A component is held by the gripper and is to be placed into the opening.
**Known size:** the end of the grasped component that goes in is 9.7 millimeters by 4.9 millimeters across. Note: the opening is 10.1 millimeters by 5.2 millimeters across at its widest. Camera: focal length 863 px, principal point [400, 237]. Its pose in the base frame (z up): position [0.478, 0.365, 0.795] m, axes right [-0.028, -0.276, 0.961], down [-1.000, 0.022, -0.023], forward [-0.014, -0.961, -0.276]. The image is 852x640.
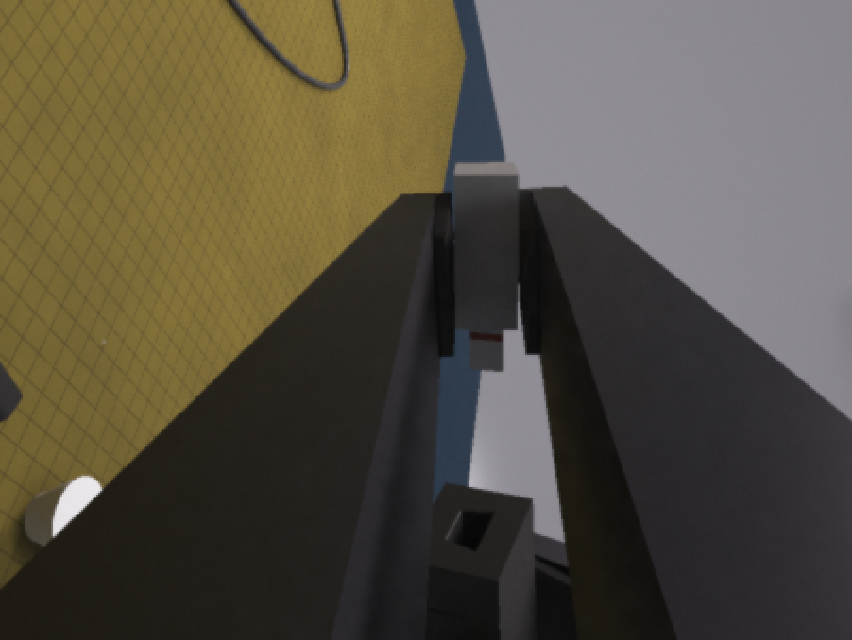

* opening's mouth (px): [469, 527]
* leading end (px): [485, 361]
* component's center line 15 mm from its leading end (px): [485, 264]
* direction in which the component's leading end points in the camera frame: [0.02, 0.98, 0.19]
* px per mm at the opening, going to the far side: 4.0
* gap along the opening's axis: 29 mm
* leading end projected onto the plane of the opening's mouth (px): [492, 523]
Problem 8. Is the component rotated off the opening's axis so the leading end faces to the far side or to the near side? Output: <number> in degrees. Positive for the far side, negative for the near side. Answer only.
-8.0
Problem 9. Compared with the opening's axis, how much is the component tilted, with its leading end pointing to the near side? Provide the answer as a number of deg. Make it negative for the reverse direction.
8.0
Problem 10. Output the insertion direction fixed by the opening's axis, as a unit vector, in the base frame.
[-0.95, -0.31, -0.04]
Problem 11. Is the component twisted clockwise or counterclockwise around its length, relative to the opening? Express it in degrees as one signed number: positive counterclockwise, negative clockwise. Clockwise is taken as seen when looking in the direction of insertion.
18.0
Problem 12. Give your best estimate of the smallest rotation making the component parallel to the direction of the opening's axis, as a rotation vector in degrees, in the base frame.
[-1, 1, 8]
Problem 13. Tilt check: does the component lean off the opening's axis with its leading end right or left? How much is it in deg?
2.3 degrees left
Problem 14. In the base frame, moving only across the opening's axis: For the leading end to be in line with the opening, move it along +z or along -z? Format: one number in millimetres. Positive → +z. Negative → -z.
-3
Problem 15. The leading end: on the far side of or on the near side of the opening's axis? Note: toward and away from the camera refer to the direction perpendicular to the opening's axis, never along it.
far side
